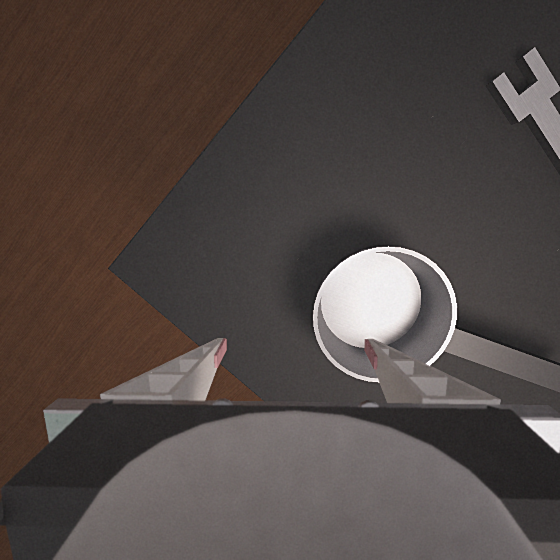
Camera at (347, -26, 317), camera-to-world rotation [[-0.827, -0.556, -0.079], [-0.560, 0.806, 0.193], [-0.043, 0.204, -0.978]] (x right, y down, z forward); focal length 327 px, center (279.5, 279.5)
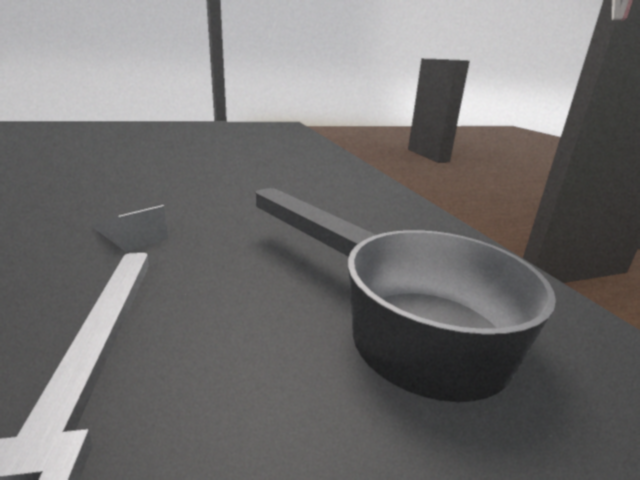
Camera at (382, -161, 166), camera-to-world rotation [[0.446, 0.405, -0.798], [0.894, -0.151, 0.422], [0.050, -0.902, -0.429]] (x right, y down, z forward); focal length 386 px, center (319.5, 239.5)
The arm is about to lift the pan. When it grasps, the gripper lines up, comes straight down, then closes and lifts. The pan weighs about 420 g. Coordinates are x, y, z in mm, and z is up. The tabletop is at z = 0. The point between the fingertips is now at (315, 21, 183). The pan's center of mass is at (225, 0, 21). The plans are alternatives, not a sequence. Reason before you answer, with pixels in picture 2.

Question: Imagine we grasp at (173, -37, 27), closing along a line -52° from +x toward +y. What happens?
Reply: Open fingertips: (316, 289) and (350, 253)
Their height above the table: 27 mm
Way in: a finger hits the pan at (355, 229).
Answer: A finger hits the pan on the way in.

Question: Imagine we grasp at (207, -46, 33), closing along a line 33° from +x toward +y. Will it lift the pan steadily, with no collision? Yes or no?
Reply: Open fingertips: (308, 275) and (393, 305)
Their height above the table: 33 mm
Way in: clear.
The fingers overlap it by 20 mm from their tips.
Width at the pads: 10 mm
Once gripped, the pads press on it about 30° from head-on.
Weight: about 420 g
Center of mass: (420, 304), 48 mm horizontally from the middle of where it's gripped
That's more twist than the pads can resist.
Answer: No
